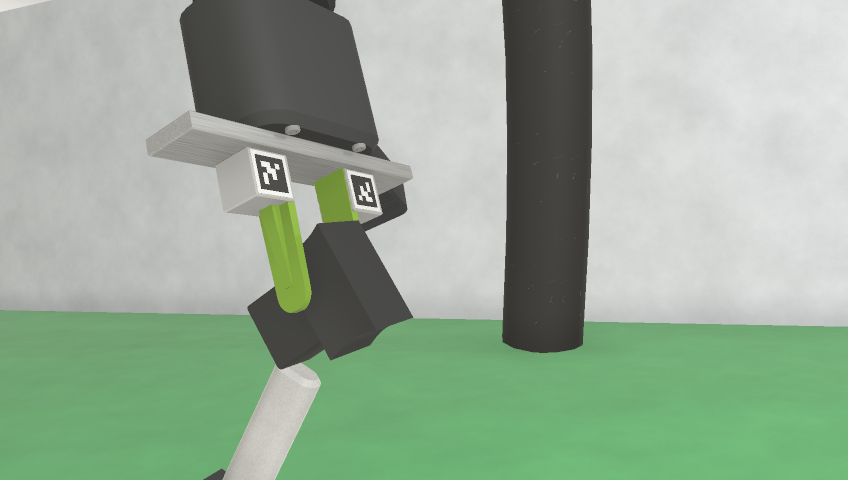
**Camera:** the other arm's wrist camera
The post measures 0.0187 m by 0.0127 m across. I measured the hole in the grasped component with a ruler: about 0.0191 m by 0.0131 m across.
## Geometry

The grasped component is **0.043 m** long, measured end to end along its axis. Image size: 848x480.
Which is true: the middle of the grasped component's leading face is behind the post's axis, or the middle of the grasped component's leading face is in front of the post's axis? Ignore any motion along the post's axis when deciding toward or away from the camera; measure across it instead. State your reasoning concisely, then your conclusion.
Leading end at (279, 333), post at (300, 369)
Gap along the axis ≈ 13.2 mm
Pushed straight on, it lands at (264, 364)
Its miss has a component of 10.0 px toward the viewer
Scale that way ≈ 1.26 px/mm
Offset = 10.0 / 1.26 = 7.9 mm
Final answer: in front
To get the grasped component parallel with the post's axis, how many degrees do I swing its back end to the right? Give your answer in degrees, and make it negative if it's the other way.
-25
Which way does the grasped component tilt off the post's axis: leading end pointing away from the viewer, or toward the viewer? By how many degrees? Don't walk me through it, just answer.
16° away
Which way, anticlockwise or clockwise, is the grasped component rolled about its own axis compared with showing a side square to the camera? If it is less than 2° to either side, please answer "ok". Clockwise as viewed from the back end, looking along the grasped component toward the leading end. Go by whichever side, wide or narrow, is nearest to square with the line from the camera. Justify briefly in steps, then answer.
Across its leading end, its midline runs from (262, 302) to (295, 364)
Square to the camera, that would run from (258, 304) to (299, 362)
So it's rolled about 12° clockwise
Final answer: clockwise
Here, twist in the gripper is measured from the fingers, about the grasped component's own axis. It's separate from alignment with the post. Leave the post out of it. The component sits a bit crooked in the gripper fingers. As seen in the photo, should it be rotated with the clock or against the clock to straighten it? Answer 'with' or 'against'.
with
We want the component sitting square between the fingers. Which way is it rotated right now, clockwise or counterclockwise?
Right now it's rotated counterclockwise, by 11°.
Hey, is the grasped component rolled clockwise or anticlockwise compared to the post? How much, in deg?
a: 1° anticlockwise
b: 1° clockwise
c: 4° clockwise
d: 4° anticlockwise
c
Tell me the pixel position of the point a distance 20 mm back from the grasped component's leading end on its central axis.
(318, 306)
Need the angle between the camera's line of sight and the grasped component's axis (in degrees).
53
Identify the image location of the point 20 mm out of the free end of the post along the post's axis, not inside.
(322, 323)
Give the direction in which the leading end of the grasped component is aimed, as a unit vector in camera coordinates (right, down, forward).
[-0.75, 0.52, 0.40]
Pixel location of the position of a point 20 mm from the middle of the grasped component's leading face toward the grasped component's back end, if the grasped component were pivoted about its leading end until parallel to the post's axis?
(301, 285)
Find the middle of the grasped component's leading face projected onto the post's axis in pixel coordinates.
(314, 339)
